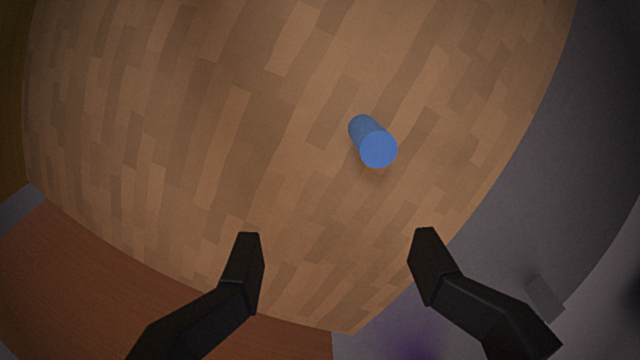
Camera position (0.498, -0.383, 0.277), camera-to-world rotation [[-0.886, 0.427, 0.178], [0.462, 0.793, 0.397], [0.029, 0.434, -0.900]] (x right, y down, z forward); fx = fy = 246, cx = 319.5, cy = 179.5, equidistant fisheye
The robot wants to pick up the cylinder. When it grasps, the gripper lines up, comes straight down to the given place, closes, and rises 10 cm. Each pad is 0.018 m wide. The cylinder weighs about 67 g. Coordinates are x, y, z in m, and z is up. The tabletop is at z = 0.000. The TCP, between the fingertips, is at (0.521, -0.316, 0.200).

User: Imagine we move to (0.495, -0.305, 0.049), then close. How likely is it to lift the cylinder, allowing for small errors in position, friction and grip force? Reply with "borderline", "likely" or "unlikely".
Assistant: unlikely
